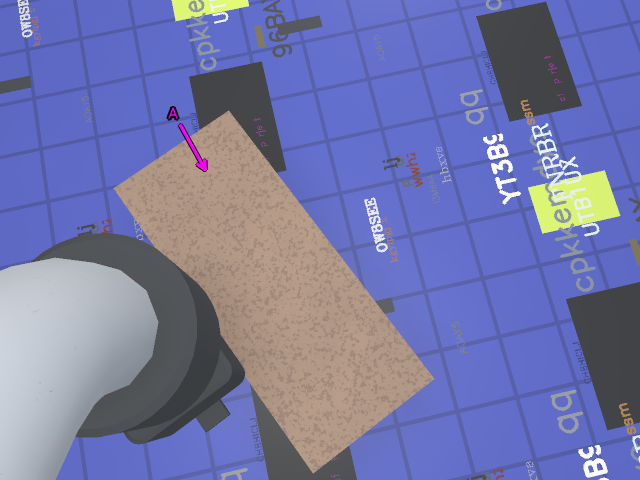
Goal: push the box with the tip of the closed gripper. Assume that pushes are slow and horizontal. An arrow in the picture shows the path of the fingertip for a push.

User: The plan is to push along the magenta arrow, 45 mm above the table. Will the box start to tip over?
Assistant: No.

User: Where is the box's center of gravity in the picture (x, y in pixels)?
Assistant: (272, 289)
